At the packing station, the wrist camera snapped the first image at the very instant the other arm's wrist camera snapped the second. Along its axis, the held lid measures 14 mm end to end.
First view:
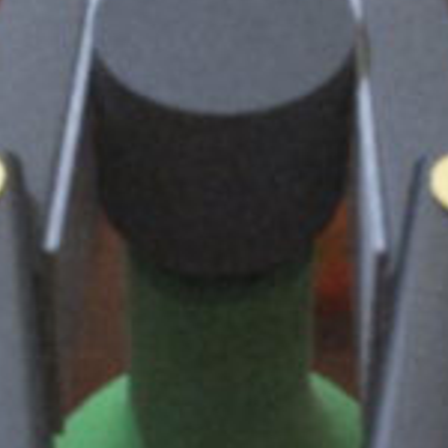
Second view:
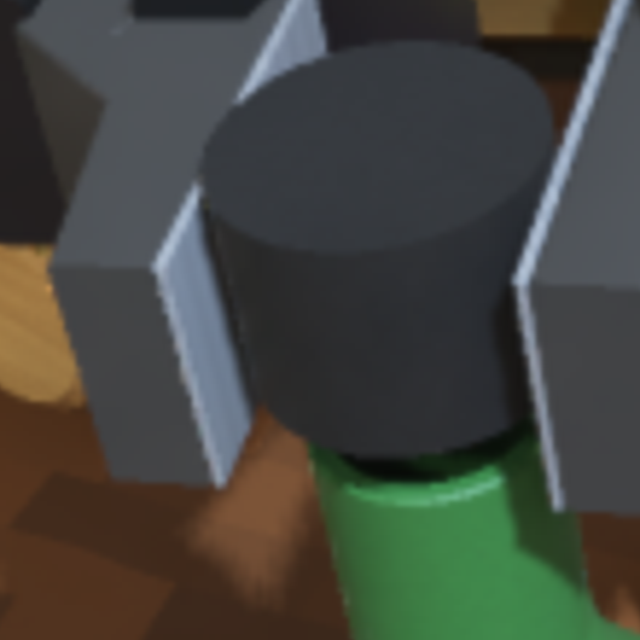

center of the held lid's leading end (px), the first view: (222, 172)
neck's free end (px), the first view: (221, 223)
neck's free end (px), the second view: (431, 412)
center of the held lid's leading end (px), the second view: (417, 347)
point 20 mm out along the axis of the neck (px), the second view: (374, 132)
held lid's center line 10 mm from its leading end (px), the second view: (389, 207)
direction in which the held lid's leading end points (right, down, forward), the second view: [0.19, 0.69, 0.70]
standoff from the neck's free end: 5.0 mm
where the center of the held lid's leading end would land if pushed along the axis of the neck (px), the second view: (431, 413)
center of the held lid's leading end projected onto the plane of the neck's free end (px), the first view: (221, 223)
